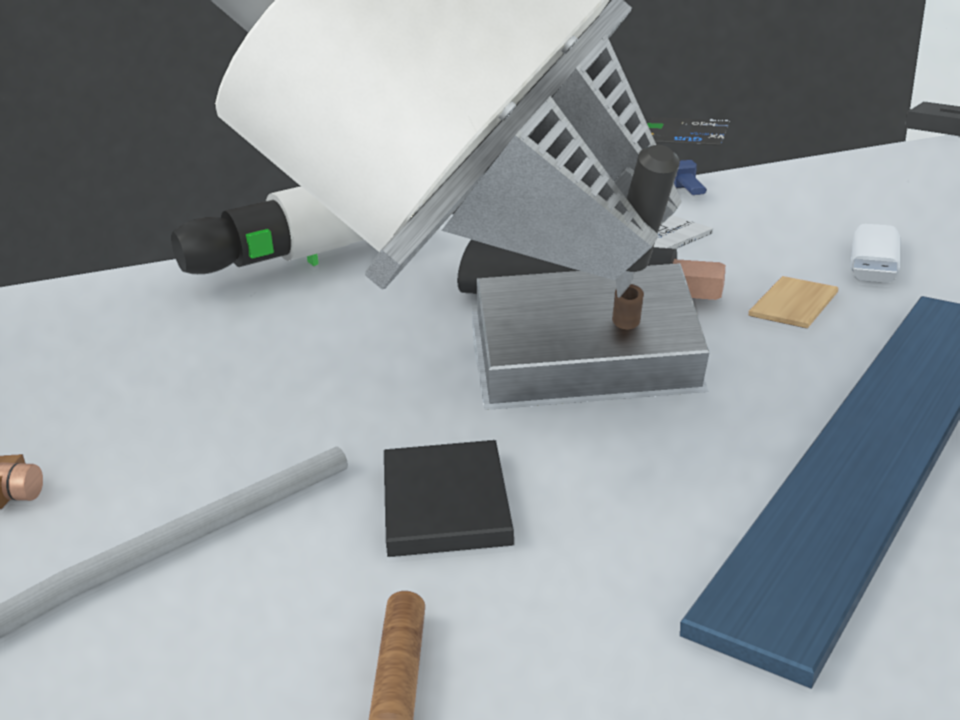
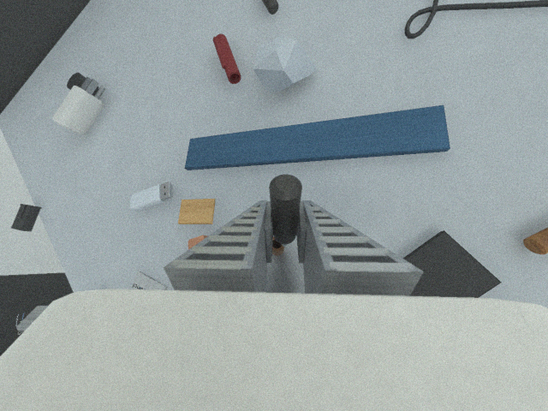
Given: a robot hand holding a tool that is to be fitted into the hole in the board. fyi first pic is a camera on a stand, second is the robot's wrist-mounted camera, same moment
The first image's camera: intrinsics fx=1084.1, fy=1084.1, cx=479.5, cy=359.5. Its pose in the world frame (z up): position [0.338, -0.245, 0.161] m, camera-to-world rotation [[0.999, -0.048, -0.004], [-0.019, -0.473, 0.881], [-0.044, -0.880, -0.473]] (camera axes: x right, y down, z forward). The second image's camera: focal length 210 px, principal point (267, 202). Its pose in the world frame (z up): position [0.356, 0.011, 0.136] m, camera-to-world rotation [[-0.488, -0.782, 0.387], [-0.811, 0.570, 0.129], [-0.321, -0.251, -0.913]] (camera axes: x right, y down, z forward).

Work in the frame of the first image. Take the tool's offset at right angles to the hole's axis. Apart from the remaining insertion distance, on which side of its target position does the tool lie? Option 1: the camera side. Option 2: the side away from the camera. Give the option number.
1
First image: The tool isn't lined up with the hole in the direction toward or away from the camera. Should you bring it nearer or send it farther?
Farther
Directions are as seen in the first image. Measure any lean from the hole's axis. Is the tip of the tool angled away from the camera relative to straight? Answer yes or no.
yes
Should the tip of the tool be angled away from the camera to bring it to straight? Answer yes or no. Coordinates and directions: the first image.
no
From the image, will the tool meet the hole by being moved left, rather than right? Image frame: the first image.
No
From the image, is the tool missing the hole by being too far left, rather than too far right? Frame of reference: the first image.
Yes
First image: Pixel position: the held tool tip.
(618, 296)
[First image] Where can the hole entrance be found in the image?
(629, 293)
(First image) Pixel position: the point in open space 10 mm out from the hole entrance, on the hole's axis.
(632, 267)
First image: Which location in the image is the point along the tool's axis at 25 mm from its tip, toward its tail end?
(637, 231)
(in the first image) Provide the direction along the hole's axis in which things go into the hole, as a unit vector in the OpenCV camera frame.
[0.01, 0.68, 0.73]
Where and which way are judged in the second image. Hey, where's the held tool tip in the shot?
(284, 246)
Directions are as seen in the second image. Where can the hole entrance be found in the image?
(276, 243)
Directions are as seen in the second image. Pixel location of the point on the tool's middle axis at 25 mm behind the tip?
(284, 223)
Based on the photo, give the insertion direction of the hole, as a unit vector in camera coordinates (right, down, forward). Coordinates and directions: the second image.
[0.05, 0.44, 0.90]
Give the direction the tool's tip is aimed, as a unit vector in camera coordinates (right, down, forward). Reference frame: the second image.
[0.06, 0.55, 0.83]
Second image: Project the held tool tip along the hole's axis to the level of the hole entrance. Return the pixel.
(284, 246)
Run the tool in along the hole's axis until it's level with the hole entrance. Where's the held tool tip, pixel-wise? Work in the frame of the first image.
(618, 299)
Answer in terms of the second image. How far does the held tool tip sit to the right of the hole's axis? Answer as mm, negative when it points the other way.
+3.8
